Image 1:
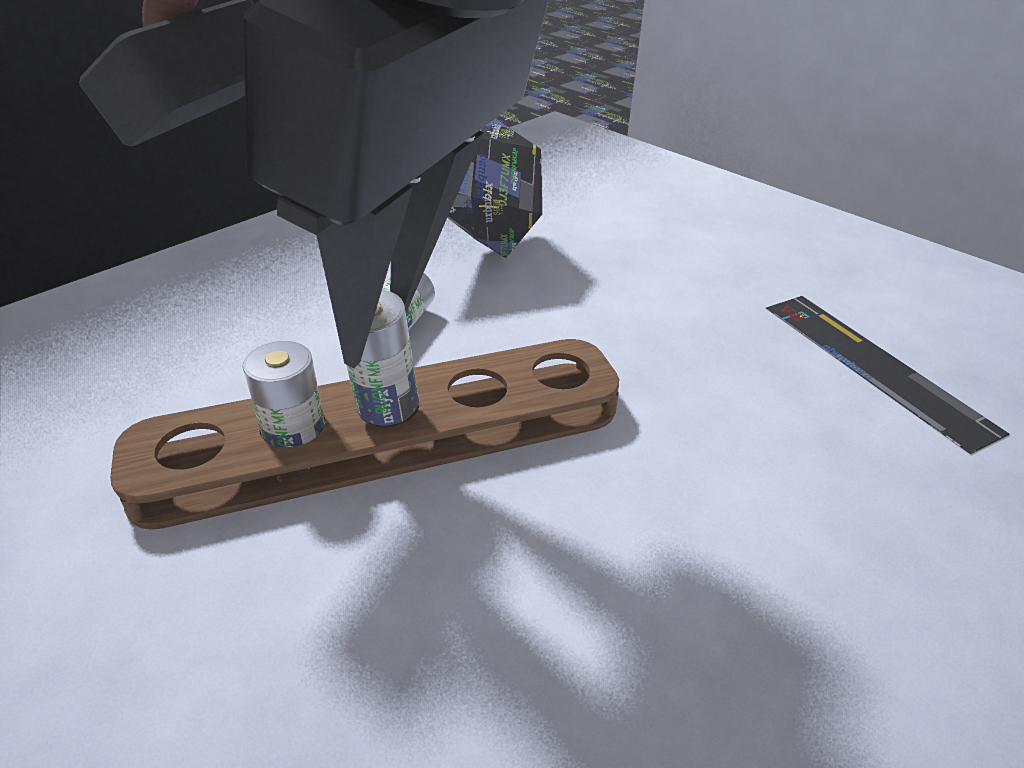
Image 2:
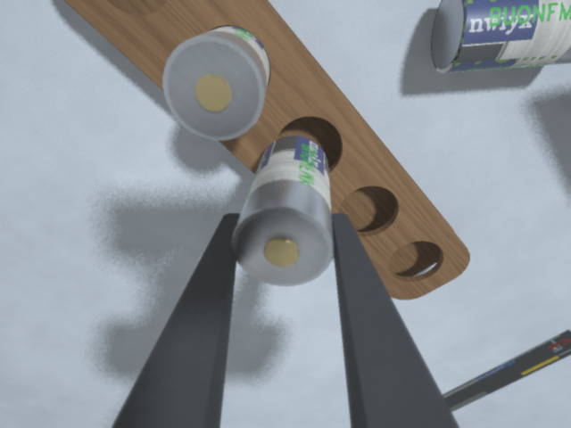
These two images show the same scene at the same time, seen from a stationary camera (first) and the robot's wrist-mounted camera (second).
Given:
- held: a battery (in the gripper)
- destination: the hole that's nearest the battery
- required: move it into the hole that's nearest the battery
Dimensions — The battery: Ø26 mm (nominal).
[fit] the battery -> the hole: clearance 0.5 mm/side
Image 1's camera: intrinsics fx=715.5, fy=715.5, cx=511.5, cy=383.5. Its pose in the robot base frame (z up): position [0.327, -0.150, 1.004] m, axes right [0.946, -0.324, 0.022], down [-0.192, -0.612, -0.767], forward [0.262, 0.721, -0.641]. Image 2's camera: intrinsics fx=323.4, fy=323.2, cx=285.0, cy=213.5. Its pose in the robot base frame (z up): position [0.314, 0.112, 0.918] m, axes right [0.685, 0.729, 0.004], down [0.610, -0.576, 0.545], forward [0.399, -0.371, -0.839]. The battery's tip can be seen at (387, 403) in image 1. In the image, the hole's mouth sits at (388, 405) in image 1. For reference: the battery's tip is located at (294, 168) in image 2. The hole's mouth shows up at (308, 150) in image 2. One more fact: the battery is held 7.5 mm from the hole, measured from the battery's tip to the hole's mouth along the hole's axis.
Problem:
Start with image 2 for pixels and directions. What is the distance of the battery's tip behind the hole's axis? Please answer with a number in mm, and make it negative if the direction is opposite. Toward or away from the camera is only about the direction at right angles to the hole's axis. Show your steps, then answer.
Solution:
Image 2: tip at (294, 168), hole at (308, 150)
Image 1: tip at (387, 403), hole at (388, 405)
Let g be the gap along the axis, d the offset away from image 2's camera, and s the offset to the right in image 2
s ≈ -6.3 mm
In image 2 it looks 5.7 mm out along the axis: 0.38 g + 0.92 d + 0.06 s = 5.7
In image 1 it looks 0.9 mm out along the axis: 0.75 g - 0.32 d + 0.58 s = 0.9
Solving: g = 7.6 mm, d = 3.5 mm
Answer: 3.5

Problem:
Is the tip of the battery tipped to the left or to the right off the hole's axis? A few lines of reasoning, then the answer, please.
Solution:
Tip at (294, 168)
50 mm back along its center line: (281, 250)
If it were straight, that would be at (299, 251)
The difference has a component of 17.3 px to the left
At about 3.92 px/mm, that's 17.3 / 3.92 = 4.4 mm
Its rear end leans asin(4.4 / 50) = 5° that way, so its tip points to the right
Answer: right

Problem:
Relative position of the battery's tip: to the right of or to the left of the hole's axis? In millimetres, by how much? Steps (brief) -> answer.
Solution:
Tip at (294, 168), hole at (308, 150)
Gap along the axis ≈ 7.5 mm
Pushed straight in, it lands at (293, 160)
Its miss has a component of 15.9 px to the left
Scale that way ≈ 2.51 px/mm
Offset = 15.9 / 2.51 = 6.3 mm
Answer: left, 6.3 mm
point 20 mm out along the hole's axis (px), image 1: (384, 369)
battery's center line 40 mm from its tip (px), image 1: (373, 330)
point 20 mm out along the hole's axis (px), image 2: (312, 172)
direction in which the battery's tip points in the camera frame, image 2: [0.09, -0.54, 0.84]
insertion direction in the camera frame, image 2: [0.00, -0.54, 0.84]
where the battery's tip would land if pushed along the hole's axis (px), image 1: (389, 416)
